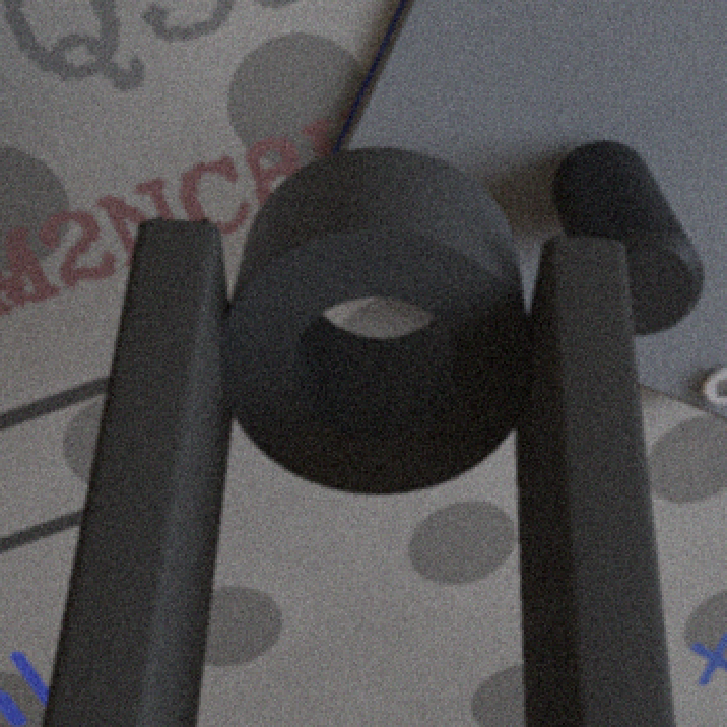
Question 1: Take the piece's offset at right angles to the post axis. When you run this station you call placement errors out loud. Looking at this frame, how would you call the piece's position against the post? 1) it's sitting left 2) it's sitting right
1
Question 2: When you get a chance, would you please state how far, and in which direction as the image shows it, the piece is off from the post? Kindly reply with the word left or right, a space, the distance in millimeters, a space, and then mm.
left 25.3 mm
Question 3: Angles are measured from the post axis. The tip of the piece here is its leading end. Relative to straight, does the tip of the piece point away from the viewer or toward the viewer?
toward
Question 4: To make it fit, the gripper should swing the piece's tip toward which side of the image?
Left
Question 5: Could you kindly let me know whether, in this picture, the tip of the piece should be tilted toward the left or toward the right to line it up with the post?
The tip should be tilted toward the left.
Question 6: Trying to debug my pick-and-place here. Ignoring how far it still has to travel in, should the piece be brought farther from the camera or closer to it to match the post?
Farther
